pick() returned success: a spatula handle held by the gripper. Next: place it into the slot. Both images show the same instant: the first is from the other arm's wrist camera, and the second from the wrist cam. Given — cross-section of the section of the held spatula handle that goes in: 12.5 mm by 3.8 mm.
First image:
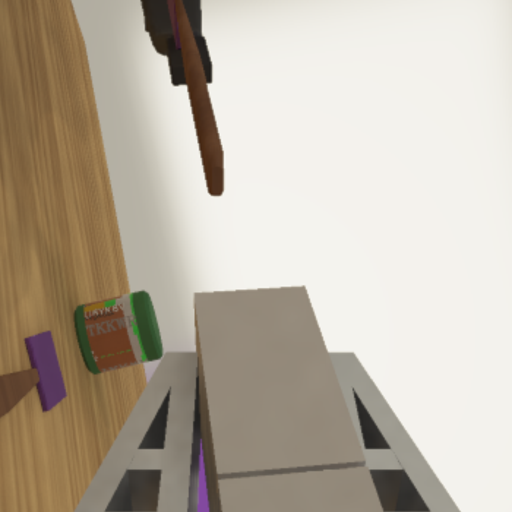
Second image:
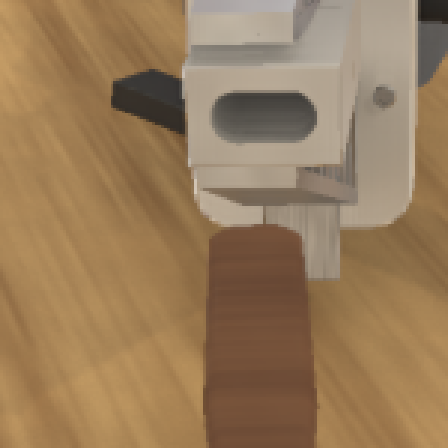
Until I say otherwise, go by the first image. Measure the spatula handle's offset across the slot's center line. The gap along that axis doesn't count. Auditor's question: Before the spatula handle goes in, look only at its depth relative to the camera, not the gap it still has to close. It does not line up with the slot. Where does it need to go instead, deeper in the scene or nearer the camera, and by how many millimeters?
Deeper in the scene, 4 mm
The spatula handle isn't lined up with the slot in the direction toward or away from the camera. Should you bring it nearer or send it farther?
Farther
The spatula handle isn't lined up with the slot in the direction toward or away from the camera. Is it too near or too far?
Too near
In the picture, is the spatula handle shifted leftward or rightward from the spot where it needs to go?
It's shifted rightward.
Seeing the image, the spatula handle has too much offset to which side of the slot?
The right
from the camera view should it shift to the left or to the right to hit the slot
to the left
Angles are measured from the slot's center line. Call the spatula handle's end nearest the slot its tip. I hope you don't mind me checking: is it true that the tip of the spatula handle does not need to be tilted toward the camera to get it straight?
No
